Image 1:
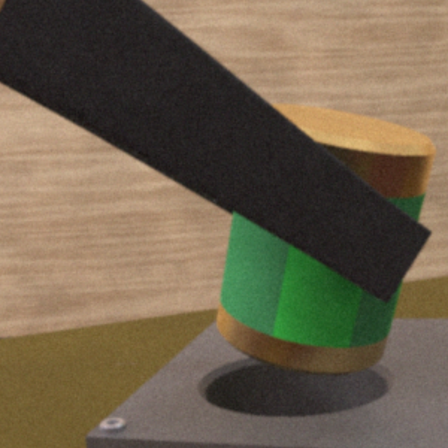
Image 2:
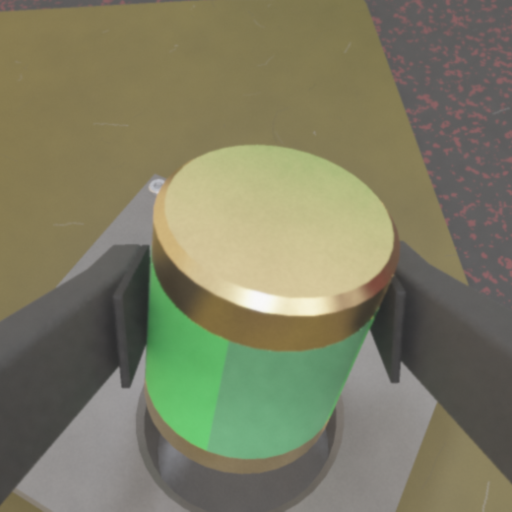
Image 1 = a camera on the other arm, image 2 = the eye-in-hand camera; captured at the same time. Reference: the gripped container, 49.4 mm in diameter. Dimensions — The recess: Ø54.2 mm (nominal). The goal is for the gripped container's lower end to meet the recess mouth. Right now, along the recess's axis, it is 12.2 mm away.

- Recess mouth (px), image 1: [295, 380]
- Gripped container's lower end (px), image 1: [299, 340]
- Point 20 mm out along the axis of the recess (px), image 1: [292, 315]
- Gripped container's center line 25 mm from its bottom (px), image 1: [316, 258]
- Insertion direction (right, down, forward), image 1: [0.05, 0.94, 0.35]
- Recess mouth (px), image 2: [240, 410]
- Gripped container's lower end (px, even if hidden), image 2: [238, 387]
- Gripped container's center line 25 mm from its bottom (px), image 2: [253, 328]
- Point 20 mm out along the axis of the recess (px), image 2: [237, 381]
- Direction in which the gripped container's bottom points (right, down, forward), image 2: [-0.17, 0.72, 0.67]
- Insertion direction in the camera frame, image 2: [-0.01, 0.59, 0.81]
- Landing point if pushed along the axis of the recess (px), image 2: [240, 405]
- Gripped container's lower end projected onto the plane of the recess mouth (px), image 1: [300, 380]

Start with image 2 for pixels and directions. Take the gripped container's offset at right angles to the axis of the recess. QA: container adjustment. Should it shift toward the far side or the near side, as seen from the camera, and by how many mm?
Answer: Near side, 1.6 mm

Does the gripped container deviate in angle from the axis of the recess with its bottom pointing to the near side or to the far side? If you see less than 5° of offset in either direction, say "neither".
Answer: Near side

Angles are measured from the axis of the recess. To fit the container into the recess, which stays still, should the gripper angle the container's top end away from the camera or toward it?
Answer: Angle the top end 10 degrees toward the camera.

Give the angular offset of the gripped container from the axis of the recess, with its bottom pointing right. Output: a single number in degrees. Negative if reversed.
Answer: -11

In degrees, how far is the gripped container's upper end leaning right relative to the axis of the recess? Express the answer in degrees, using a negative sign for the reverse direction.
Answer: +11

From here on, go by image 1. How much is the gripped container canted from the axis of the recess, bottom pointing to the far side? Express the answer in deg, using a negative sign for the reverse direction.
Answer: +6
